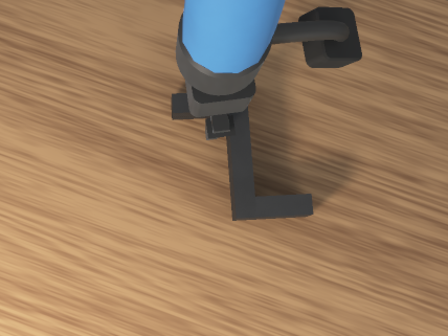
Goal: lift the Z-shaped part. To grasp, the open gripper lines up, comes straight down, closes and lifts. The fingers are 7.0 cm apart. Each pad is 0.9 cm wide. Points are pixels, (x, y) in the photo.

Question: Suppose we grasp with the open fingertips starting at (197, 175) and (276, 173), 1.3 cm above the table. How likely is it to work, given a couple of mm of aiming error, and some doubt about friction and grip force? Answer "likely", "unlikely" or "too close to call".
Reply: likely
